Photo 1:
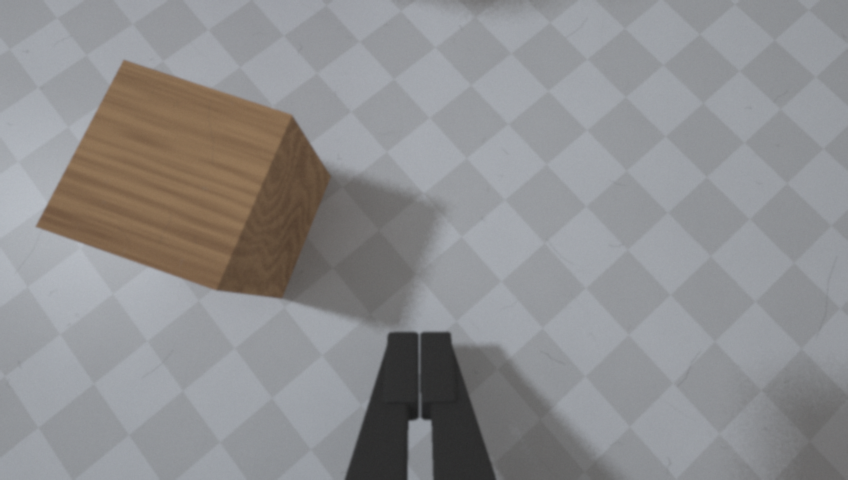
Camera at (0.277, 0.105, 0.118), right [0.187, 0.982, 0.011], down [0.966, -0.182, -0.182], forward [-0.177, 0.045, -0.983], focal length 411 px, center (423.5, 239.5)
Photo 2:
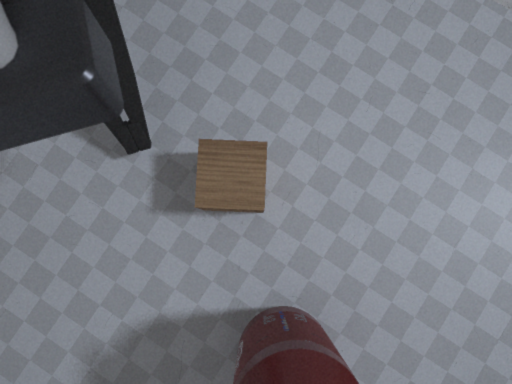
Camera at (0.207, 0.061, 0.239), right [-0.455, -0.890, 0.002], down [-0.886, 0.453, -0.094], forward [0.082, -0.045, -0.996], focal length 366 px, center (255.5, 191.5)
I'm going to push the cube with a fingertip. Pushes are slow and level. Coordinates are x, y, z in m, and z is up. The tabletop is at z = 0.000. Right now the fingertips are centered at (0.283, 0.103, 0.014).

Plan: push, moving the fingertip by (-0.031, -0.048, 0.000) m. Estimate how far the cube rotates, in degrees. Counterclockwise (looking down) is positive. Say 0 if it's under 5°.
-35

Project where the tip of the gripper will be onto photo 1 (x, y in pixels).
(212, 253)

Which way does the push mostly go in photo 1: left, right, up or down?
left

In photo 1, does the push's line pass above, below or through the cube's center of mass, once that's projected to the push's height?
Below it

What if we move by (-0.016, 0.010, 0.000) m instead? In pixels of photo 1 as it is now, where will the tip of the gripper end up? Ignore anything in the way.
(445, 269)
